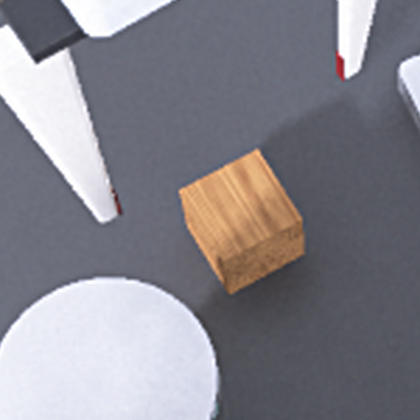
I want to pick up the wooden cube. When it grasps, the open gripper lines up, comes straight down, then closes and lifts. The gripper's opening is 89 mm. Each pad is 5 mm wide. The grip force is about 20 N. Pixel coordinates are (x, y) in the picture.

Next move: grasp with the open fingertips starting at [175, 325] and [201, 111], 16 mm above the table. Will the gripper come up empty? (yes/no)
yes
